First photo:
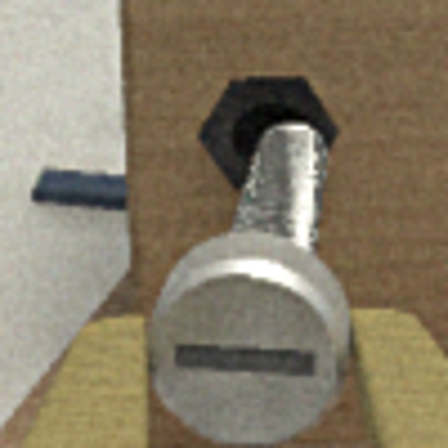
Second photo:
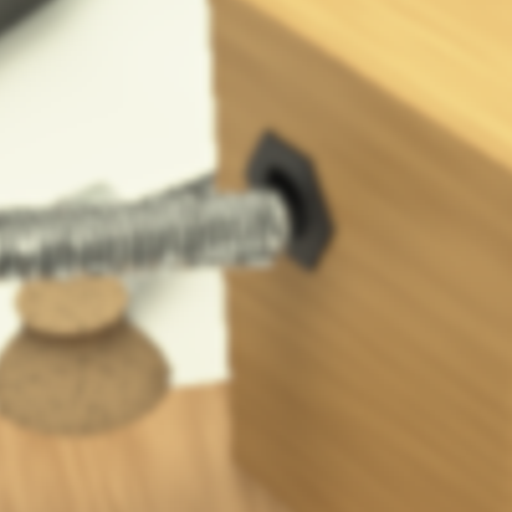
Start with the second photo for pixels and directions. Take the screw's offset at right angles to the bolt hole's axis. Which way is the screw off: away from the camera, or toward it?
toward
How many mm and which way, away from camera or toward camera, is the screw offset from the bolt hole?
1.9 mm toward the camera.
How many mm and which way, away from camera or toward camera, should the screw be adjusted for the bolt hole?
1.9 mm away from the camera.
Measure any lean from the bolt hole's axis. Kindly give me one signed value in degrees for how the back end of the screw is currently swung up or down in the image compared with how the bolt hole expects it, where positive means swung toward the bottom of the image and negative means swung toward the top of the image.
-17°
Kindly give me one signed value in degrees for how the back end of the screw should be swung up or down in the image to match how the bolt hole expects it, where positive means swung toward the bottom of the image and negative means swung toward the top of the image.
+17°
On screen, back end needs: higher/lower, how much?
Lower, 17°
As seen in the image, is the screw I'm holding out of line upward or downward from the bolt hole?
downward
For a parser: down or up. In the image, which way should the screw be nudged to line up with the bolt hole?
up
